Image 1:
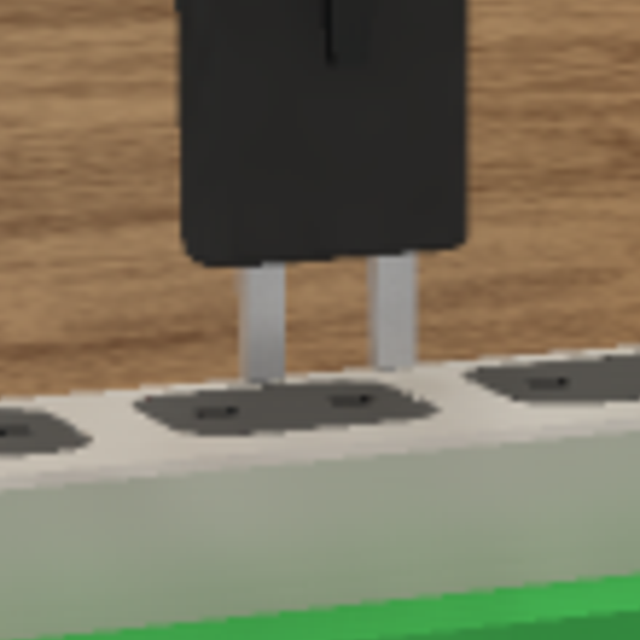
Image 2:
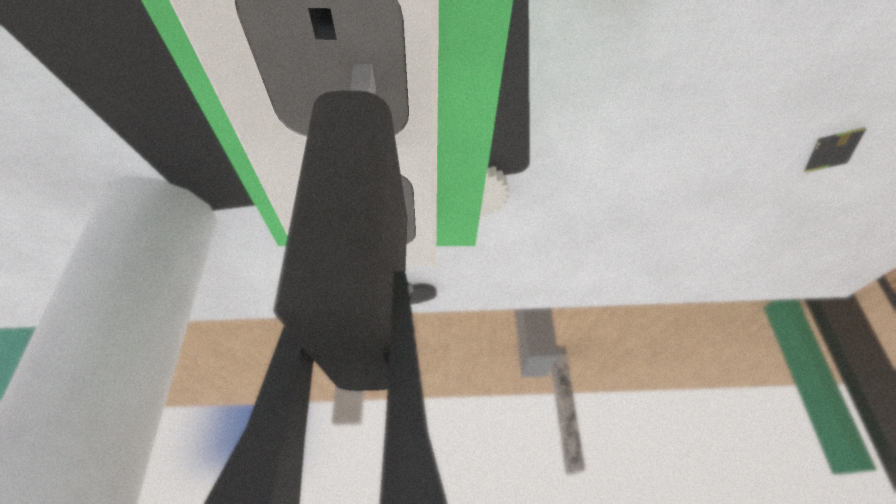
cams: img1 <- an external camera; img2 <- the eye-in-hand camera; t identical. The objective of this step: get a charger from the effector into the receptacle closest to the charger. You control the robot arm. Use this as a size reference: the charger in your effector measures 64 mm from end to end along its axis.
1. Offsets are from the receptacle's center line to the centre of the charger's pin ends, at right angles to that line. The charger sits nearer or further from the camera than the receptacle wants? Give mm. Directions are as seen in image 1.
Further, 11.4 mm.
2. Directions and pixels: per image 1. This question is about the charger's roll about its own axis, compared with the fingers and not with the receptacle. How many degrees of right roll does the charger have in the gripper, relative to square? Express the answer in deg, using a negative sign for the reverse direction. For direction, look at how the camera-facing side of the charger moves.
-0.2
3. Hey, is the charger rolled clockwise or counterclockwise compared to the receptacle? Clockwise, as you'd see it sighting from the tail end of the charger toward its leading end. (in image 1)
Counterclockwise
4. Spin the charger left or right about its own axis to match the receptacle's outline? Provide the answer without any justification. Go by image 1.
Left
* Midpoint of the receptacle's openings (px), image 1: [284, 406]
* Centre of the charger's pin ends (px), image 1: [327, 375]
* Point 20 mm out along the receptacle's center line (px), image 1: [282, 275]
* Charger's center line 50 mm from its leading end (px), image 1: [324, 43]
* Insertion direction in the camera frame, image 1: [0.01, 0.93, 0.37]
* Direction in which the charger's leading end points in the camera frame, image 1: [0.01, 0.93, 0.37]
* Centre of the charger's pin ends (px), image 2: [373, 113]
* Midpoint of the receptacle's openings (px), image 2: [332, 70]
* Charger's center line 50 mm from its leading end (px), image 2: [356, 289]
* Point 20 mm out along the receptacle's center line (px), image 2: [322, 130]
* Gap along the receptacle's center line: 2.6 mm
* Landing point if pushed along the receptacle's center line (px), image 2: [373, 106]
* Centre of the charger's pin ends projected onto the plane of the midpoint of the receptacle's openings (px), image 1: [327, 391]
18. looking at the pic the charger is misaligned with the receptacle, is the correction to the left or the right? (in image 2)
to the left
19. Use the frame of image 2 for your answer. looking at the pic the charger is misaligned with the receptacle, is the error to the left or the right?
to the right
